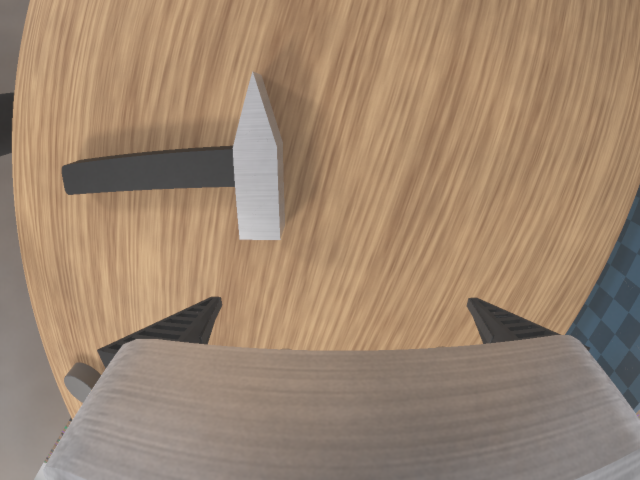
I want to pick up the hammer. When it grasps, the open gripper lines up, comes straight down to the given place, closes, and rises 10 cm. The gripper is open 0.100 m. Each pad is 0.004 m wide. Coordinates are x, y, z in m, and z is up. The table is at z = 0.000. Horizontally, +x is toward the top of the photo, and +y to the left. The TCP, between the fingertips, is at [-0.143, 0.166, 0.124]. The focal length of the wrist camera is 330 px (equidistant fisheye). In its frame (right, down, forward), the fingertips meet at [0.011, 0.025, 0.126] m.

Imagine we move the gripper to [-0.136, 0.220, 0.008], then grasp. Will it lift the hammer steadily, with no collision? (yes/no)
yes
